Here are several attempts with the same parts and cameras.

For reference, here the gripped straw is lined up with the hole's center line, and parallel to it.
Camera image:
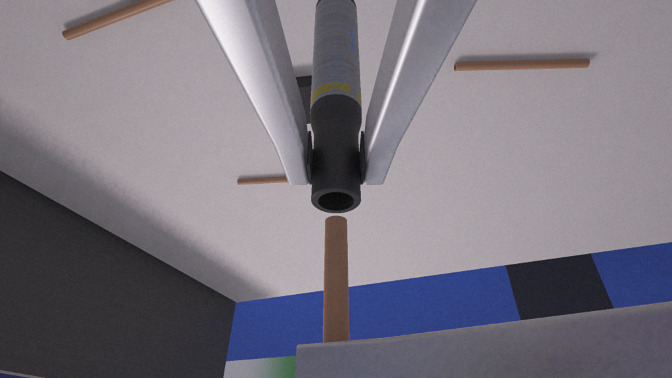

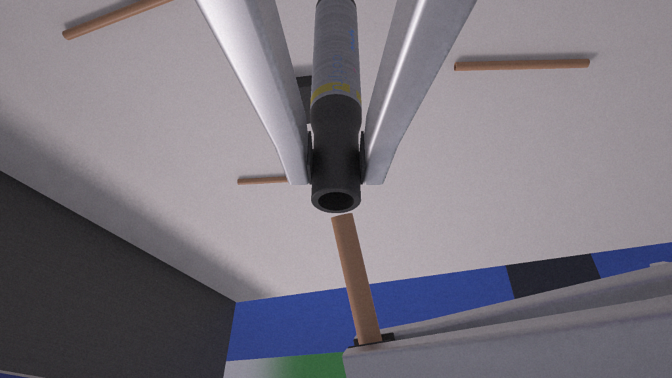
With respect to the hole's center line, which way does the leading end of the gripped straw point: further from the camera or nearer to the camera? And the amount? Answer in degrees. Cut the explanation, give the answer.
Nearer, 24 deg
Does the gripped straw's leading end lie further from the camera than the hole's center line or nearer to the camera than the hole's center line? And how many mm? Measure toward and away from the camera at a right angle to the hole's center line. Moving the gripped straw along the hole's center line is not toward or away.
Nearer, 1 mm
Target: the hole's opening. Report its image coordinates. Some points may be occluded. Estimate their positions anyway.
x=336, y=201
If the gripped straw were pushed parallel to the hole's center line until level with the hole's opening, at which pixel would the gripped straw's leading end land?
x=341, y=199
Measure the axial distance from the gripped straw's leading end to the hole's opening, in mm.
7 mm

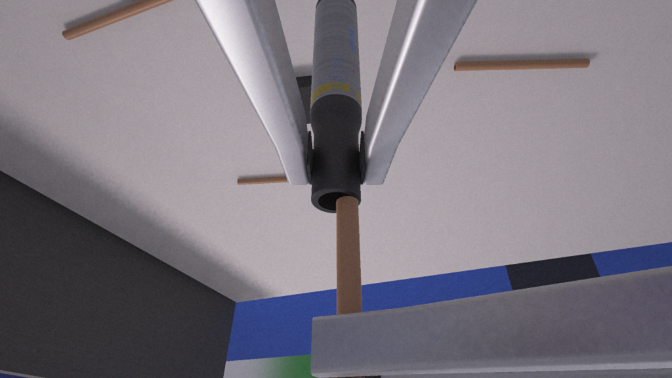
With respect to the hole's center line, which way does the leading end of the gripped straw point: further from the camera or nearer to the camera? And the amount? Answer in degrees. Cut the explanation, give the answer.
0 deg
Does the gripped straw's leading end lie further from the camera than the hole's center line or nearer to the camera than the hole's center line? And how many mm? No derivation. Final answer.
Nearer, 1 mm
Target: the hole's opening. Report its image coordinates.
x=336, y=201
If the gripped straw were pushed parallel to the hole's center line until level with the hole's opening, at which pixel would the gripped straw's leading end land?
x=347, y=199
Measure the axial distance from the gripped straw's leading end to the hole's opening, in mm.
1 mm

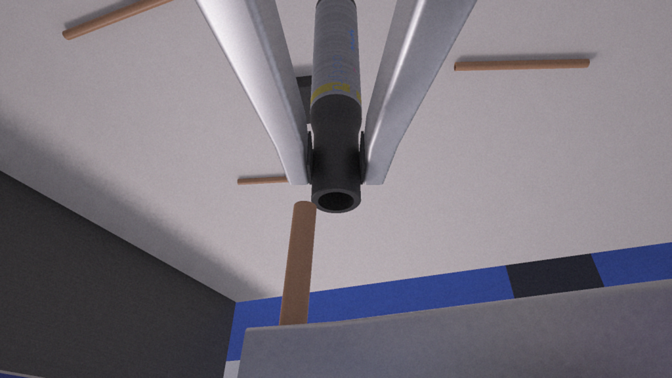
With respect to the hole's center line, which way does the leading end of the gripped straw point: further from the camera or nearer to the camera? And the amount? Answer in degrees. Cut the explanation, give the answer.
Further, 2 deg
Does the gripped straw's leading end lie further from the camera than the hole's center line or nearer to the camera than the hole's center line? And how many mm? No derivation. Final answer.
Nearer, 6 mm
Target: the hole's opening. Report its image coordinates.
x=336, y=201
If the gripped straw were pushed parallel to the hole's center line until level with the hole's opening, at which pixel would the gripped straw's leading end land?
x=306, y=191
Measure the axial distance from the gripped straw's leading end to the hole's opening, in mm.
6 mm

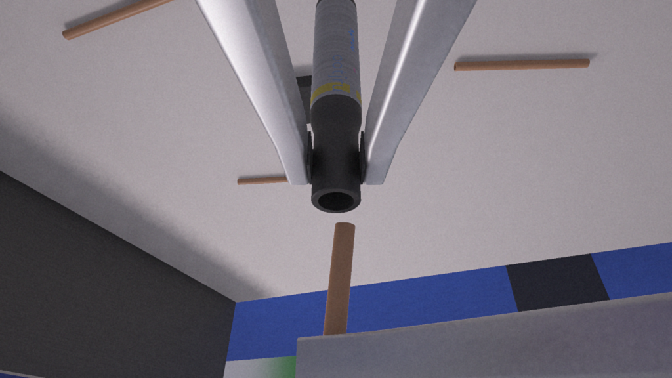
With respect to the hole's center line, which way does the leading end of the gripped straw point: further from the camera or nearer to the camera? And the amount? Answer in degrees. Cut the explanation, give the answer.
Nearer, 9 deg
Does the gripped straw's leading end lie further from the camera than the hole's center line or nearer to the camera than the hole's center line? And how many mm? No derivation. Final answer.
Further, 11 mm
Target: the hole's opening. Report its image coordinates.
x=336, y=201
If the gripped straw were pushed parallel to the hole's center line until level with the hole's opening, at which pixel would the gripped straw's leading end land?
x=345, y=216
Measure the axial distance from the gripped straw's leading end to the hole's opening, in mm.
4 mm

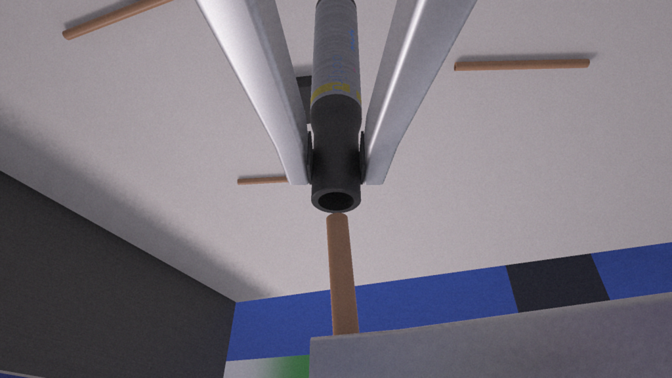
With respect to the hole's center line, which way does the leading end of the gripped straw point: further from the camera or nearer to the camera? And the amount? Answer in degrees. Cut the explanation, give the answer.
Further, 3 deg
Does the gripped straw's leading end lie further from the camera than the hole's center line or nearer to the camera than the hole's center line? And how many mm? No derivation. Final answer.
Further, 2 mm
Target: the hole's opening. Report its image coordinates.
x=336, y=201
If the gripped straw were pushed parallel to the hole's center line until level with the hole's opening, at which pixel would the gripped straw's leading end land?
x=336, y=204
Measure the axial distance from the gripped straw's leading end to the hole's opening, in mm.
6 mm

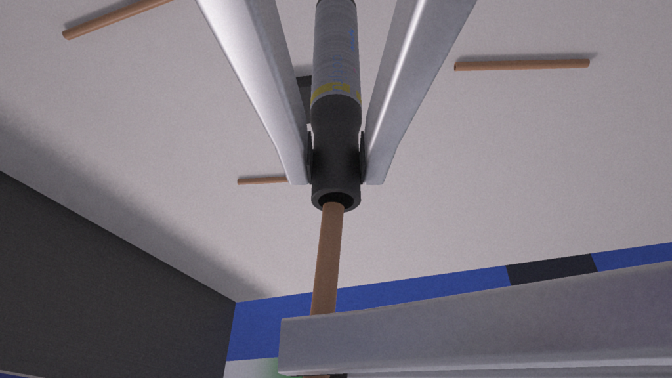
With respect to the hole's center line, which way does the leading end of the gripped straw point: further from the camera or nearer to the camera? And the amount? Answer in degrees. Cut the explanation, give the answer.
Nearer, 2 deg
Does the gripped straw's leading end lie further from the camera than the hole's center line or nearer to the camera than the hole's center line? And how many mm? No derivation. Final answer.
Further, 3 mm
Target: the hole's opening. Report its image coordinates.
x=336, y=201
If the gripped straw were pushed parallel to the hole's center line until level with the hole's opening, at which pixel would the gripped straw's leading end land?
x=333, y=205
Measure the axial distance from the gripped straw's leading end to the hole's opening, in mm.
1 mm
